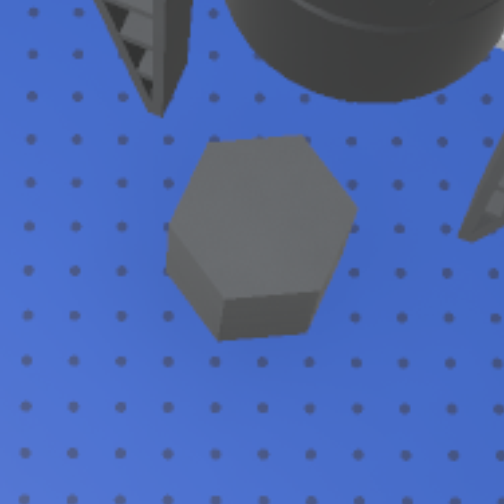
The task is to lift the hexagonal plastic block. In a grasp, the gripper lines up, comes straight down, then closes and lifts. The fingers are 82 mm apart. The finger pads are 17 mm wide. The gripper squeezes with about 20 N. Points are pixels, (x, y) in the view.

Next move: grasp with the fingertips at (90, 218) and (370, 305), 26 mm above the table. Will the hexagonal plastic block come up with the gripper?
Yes
